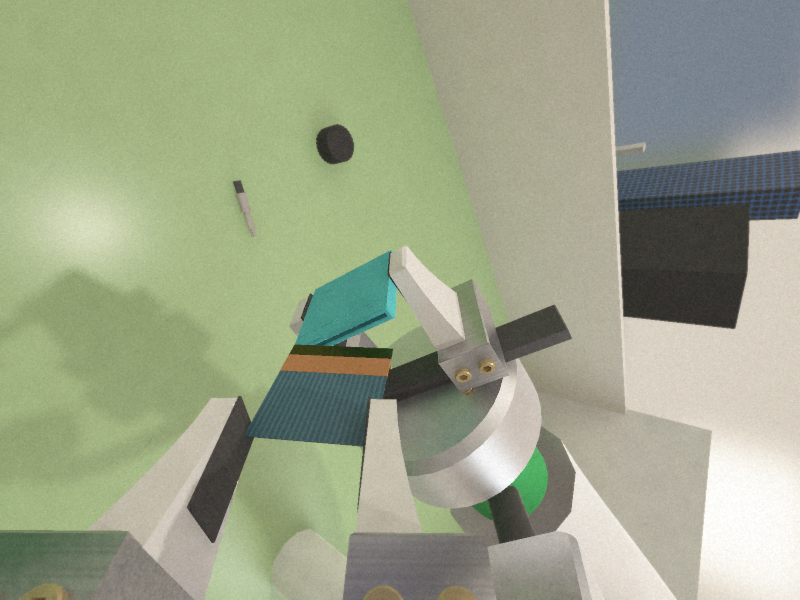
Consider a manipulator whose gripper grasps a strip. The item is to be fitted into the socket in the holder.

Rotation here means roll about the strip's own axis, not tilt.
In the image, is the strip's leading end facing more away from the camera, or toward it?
away
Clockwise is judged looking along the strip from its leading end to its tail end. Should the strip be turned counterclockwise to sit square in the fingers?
yes
